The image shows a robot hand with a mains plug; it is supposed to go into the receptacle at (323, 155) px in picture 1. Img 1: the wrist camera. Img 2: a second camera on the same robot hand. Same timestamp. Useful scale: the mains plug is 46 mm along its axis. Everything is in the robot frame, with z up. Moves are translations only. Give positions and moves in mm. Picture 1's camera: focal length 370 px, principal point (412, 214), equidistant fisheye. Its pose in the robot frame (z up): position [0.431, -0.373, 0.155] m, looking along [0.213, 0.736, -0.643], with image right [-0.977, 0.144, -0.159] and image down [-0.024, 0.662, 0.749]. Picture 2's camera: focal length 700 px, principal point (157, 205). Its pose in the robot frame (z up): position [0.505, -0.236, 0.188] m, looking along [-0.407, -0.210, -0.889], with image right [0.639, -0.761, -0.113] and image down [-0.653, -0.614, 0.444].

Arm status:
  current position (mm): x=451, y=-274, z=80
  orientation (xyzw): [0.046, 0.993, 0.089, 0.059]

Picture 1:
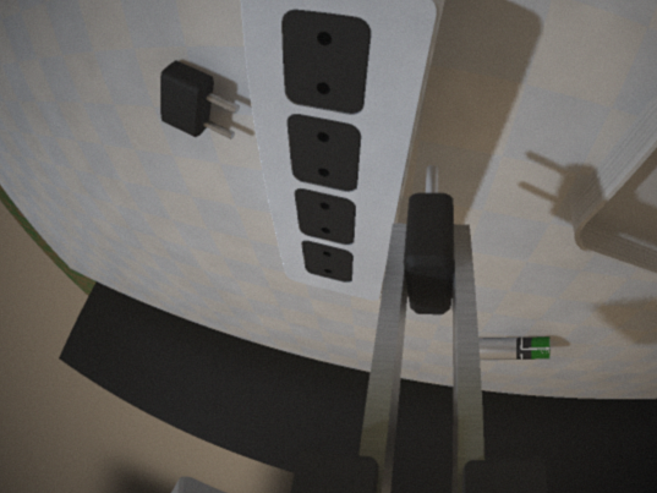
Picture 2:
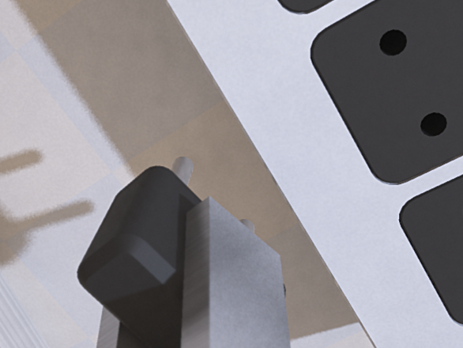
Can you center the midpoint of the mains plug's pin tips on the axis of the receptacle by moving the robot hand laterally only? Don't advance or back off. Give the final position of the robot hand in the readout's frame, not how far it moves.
x=494, y=-287, z=80
